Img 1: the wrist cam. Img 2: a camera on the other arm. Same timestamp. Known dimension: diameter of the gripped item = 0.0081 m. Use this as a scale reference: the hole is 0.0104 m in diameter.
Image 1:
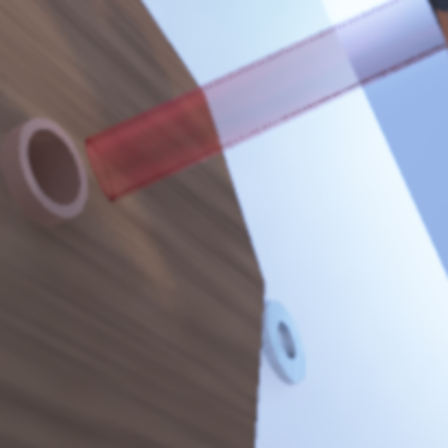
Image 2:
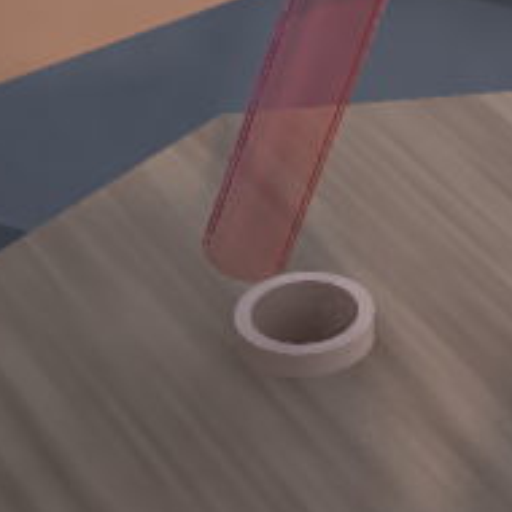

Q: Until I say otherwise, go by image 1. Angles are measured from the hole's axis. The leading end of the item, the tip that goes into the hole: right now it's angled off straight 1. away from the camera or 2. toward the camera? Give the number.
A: 2

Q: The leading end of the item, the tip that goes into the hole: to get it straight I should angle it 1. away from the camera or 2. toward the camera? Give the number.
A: 1

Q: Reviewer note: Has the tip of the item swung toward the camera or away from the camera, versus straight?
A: The tip has swung 19° toward the camera.

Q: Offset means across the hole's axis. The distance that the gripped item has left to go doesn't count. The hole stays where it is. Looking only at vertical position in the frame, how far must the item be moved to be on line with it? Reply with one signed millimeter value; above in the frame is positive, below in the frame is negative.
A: +2.8 mm

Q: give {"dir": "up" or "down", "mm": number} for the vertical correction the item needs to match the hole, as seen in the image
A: {"dir": "up", "mm": 2.8}

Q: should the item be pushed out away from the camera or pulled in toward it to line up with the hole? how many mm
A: pushed out away from the camera, 4.6 mm

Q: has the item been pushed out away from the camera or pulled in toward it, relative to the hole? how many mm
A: pulled in toward the camera, 4.6 mm

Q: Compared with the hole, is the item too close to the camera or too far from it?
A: Too close
